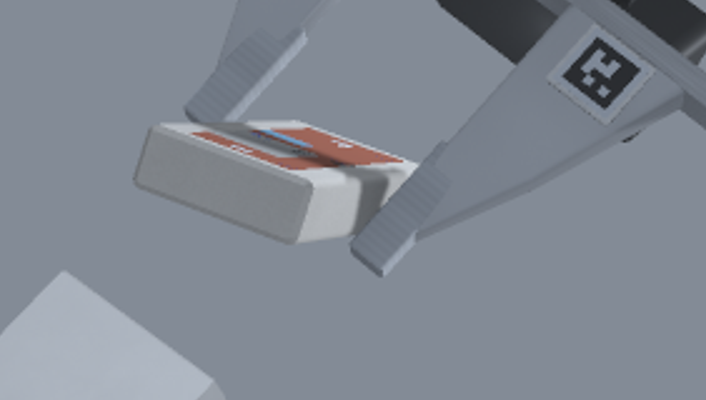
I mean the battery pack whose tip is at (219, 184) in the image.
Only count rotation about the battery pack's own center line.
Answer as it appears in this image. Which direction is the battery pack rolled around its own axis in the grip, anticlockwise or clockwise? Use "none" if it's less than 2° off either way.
anticlockwise
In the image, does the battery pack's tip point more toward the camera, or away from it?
toward
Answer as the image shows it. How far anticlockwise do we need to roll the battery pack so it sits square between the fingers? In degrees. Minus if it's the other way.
-19.0
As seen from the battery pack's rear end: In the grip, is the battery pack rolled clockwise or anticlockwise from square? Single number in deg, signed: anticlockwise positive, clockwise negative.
-19.0
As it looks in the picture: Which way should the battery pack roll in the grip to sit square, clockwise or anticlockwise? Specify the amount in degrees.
19.0° clockwise
